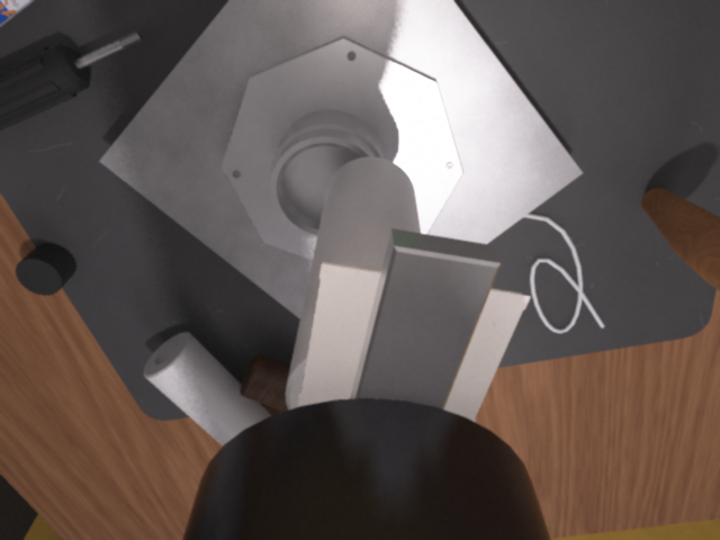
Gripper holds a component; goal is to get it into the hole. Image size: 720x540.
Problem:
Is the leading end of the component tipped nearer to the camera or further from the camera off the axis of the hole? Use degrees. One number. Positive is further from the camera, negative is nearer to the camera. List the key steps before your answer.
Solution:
Leading end at (370, 199)
30 mm back along its center line: (369, 233)
If it were straight, that would be at (372, 232)
The difference has a component of 1.5 px further from the camera
At about 2.32 px/mm, that's 1.5 / 2.32 = 0.6 mm
Its rear end leans asin(0.6 / 30) = 1° that way, so its leading end points nearer to the camera
So: -1
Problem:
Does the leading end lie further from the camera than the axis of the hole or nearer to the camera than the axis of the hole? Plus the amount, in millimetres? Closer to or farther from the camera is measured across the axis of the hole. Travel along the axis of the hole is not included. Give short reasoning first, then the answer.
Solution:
Leading end at (370, 199), hole at (326, 192)
Gap along the axis ≈ 8.6 mm
Pushed straight in, it lands at (370, 191)
Its miss has a component of 2.8 px nearer to the camera
Scale that way ≈ 2.07 px/mm
Offset = 2.8 / 2.07 = 1.4 mm
So: Nearer, 1.4 mm
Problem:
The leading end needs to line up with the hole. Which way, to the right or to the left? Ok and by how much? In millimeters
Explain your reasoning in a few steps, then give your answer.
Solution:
Leading end at (370, 199), hole at (326, 192)
Gap along the axis ≈ 8.6 mm
Pushed straight in, it lands at (370, 191)
Its miss has a component of 43.7 px to the right
Scale that way ≈ 2.23 px/mm
Offset = 43.7 / 2.23 = 19.6 mm
So: Left, 19.6 mm
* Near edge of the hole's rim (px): (327, 147)
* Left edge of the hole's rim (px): (280, 189)
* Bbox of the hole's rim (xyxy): [281, 147, 372, 232]
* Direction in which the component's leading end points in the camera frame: [0.03, -0.55, 0.84]
